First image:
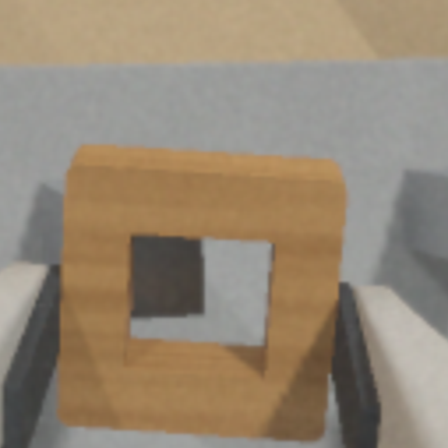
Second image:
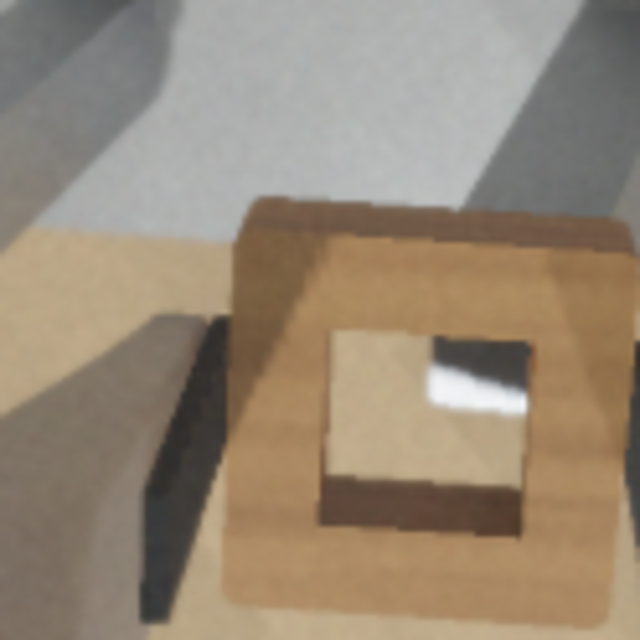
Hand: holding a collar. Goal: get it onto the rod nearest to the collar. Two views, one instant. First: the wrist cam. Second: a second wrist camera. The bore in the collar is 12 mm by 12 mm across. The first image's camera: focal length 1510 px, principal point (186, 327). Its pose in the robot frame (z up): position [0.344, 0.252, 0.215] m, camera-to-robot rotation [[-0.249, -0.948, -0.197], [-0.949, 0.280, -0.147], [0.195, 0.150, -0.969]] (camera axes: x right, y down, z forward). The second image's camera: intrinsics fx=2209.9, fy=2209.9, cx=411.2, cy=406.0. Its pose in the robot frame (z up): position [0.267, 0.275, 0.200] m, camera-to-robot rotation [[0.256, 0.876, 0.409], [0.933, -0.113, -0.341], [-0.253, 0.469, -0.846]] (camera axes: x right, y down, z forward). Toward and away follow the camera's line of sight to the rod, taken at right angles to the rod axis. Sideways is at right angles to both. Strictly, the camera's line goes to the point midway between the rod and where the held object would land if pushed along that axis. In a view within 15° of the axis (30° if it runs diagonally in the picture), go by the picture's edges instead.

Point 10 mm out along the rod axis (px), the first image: (170, 277)
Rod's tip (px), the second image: (506, 340)
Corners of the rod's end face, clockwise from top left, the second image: (428, 262), (585, 274), (584, 417), (432, 402)
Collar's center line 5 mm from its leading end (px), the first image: (199, 295)
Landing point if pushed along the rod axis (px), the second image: (460, 330)
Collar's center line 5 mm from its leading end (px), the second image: (427, 415)

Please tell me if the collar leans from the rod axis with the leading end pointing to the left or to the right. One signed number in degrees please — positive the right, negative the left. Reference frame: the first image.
12.8

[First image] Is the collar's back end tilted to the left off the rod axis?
Yes
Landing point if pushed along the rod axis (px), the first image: (182, 267)
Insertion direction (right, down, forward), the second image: [0.25, -0.47, 0.85]
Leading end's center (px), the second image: (429, 389)
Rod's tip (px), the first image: (150, 264)
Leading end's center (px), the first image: (200, 278)

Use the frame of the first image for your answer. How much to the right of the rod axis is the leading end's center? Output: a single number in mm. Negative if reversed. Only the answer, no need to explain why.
3.1

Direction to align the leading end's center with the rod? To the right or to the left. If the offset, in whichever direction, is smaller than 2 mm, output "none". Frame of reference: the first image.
Left

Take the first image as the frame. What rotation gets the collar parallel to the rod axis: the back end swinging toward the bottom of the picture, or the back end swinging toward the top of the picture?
Up

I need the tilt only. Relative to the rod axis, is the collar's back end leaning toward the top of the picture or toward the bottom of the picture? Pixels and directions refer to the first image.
Down
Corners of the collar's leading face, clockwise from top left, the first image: (75, 142), (342, 159), (318, 406), (67, 390)
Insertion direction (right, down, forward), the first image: [-0.19, -0.15, 0.97]
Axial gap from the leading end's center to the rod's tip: 8.2 mm

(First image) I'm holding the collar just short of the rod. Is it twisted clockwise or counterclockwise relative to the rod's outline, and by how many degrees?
Clockwise, 3.7 degrees.

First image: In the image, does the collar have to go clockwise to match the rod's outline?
No.
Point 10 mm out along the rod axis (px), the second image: (471, 413)

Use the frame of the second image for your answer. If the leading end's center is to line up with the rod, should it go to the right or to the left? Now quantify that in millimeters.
2.9 mm right

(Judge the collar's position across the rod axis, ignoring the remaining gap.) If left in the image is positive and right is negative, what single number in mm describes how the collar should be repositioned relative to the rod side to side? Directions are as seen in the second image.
-2.9 mm
